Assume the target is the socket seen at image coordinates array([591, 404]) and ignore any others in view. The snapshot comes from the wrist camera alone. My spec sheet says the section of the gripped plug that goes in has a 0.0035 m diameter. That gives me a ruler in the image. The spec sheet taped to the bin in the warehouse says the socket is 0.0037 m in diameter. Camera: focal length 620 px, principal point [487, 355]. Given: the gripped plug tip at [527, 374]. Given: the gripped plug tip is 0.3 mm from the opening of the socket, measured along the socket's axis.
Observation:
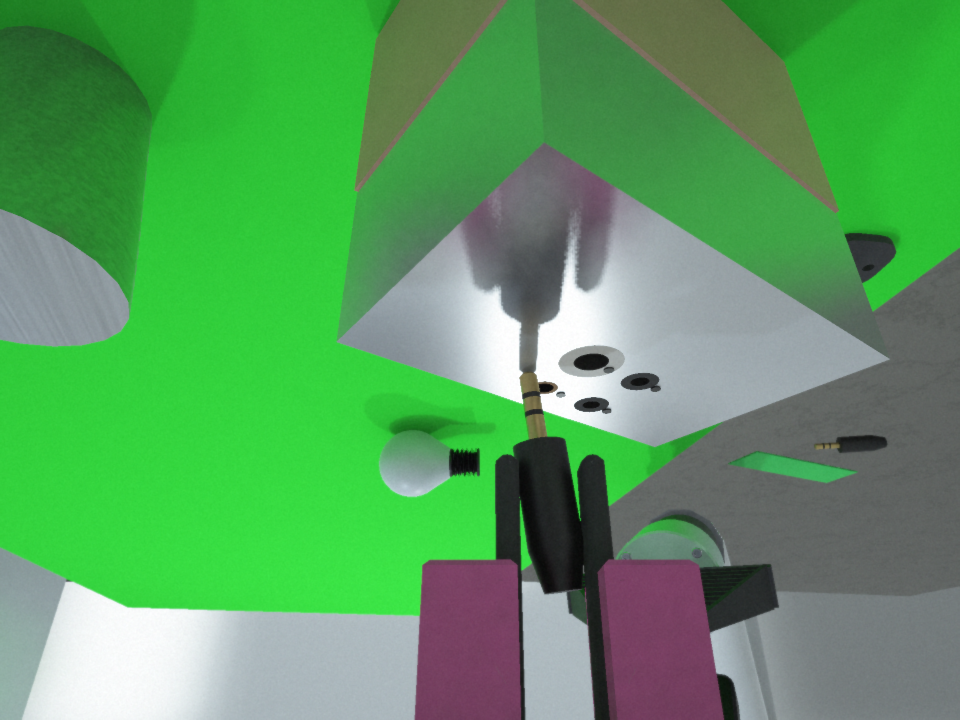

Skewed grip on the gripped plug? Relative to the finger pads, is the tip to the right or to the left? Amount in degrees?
Left, 7°
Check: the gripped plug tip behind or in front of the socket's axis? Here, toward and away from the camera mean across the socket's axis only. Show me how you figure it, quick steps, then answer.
Tip at [527, 374], socket at [591, 404]
Gap along the axis ≈ 0.3 mm
Pushed straight in, it lands at [527, 372]
Its miss has a component of 35.9 px toward the viewer
Scale that way ≈ 2.2 px/mm
Offset = 35.9 / 2.2 = 16.3 mm
Final answer: In front
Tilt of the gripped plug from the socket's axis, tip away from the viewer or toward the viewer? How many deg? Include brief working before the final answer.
If it were straight, the gripped plug would be seen about 62° from end-on
It's seen about 69° from end-on
Its back end leans 69 - 62 = 7° away from the viewer, so its tip points toward the viewer
Final answer: Toward, 7°
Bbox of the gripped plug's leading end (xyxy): [521, 371, 533, 376]
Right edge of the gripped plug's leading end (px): [533, 373]
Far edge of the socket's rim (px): [591, 408]
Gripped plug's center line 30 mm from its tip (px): [553, 534]
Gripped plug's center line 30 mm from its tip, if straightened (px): [533, 532]
